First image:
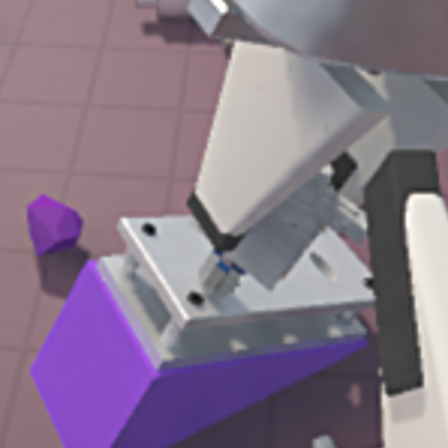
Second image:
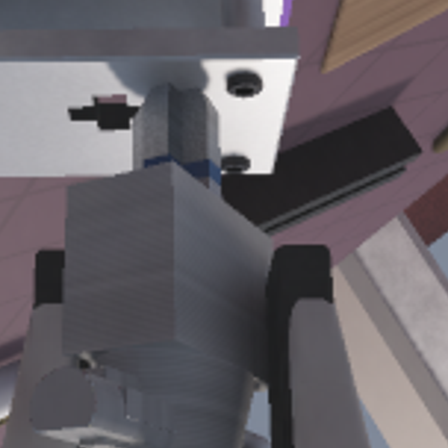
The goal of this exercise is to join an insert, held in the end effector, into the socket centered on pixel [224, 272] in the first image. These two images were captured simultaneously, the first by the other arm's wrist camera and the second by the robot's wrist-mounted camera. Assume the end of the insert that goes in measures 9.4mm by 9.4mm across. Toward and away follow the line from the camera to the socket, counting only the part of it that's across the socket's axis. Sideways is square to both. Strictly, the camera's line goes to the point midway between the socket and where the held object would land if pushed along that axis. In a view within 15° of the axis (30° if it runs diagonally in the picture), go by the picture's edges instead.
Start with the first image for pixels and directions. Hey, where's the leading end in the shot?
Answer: (212, 286)
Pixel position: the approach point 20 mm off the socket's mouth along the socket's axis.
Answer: (259, 214)
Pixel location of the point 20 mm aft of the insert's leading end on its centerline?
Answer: (251, 230)
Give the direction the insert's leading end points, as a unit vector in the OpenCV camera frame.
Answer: [-0.43, 0.75, 0.51]
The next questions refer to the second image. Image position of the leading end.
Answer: (175, 98)
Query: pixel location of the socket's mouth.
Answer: (112, 113)
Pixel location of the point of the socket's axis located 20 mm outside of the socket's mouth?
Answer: (110, 277)
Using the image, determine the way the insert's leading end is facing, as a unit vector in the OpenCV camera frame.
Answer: [-0.01, -0.93, 0.36]
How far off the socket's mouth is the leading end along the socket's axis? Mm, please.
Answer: 0.4 mm
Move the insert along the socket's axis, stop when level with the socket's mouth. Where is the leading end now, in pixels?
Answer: (175, 95)
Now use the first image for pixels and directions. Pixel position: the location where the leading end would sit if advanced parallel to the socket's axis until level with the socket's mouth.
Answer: (211, 287)
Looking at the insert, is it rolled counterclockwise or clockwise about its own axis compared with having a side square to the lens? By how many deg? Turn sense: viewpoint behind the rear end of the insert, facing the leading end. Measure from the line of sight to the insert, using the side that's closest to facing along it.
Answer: Hard to tell from this view: somewhere between 39° clockwise and 4° clockwise. I'd look again from closer, or from another side.
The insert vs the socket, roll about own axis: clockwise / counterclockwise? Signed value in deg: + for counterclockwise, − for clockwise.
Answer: 27
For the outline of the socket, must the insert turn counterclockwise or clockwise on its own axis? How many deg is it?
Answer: Clockwise, 27°
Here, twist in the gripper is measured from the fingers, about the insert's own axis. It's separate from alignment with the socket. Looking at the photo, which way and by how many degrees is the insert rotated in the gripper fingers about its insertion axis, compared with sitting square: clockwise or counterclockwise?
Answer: counterclockwise, 27°
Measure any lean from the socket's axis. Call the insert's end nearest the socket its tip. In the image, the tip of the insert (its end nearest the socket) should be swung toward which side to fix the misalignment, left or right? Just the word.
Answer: right
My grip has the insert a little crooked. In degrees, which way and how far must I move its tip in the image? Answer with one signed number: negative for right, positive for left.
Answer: -3°
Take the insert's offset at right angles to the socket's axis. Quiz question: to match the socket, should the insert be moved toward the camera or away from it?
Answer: Away from it
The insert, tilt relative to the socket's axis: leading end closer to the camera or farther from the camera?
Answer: Farther
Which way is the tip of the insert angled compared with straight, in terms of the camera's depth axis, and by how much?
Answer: Away from the camera, 3°
